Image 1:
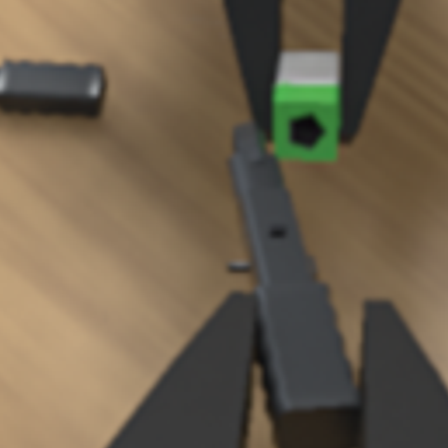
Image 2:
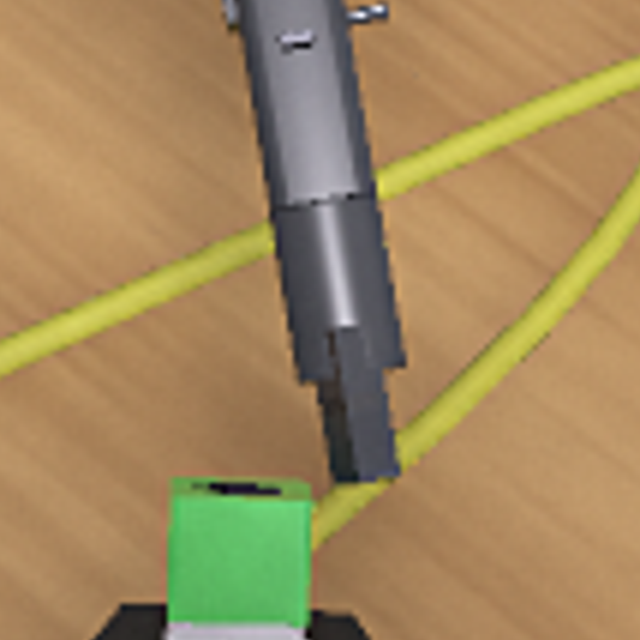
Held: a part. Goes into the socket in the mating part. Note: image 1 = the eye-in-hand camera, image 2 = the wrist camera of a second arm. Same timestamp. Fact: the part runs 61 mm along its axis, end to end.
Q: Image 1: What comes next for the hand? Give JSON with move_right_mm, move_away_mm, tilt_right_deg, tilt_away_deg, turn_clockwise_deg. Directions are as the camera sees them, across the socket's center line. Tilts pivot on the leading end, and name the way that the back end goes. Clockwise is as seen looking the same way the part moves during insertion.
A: {"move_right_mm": 8.4, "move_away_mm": -1.4, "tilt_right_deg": -13, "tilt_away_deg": -11, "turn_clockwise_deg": -2}
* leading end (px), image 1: (245, 134)
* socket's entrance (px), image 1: (305, 131)
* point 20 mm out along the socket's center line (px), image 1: (300, 186)
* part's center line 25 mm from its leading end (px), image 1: (271, 238)
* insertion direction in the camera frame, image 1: [0.00, -0.38, 0.93]
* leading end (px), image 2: (370, 481)
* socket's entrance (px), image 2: (240, 489)
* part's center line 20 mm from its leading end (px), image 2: (319, 181)
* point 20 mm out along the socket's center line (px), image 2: (252, 180)
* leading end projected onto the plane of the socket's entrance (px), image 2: (369, 492)
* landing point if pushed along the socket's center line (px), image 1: (246, 132)
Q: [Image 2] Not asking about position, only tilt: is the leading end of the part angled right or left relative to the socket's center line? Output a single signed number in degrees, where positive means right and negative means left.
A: 12
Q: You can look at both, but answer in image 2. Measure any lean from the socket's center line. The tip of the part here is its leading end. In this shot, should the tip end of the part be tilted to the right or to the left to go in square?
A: It should be tilted to the left.
